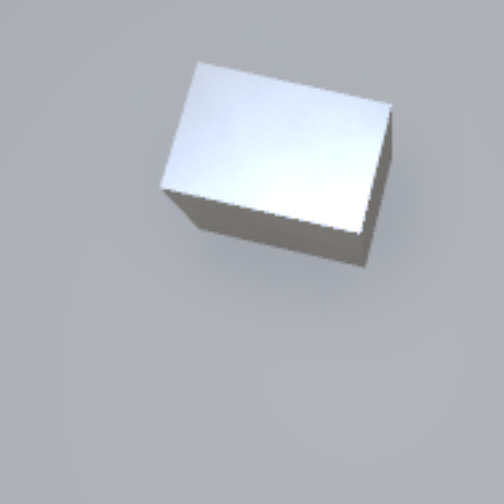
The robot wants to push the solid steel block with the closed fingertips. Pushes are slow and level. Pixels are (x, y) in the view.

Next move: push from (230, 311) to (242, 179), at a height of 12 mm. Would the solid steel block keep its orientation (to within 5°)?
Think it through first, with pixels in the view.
In the view, it goes mostly up.
The center of mass is at (287, 172). Projected to the push's height, it's at (293, 186).
The push's line passes left of the center of mass.
Pushing up, left of the center of mass, turns it clockwise.
Answer: No
